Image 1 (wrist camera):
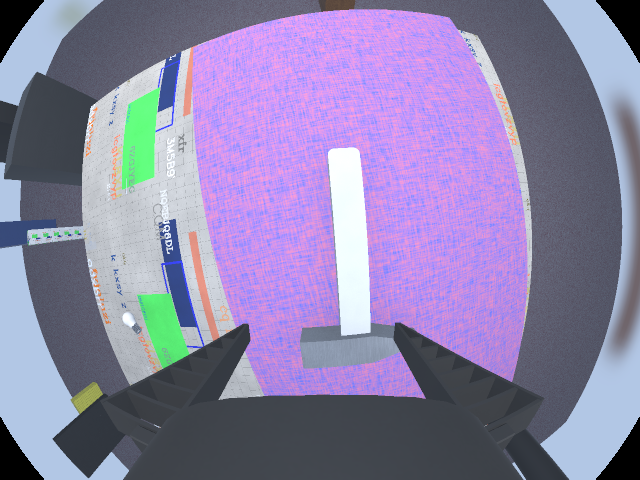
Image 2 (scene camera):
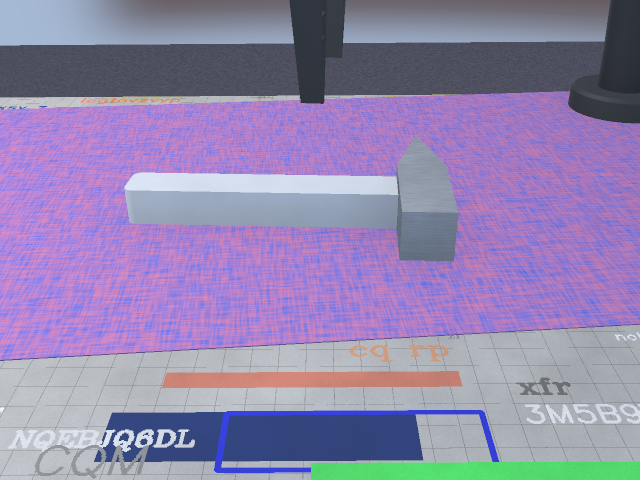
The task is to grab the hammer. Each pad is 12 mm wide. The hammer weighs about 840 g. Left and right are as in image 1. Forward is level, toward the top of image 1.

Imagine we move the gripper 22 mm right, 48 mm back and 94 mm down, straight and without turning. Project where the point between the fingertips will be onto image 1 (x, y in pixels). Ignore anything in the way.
[342, 331]

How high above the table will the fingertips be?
8 mm

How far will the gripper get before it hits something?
About 87 mm

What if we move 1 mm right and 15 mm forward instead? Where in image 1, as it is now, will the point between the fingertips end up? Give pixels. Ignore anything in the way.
[323, 310]

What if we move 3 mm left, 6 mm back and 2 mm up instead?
[315, 344]
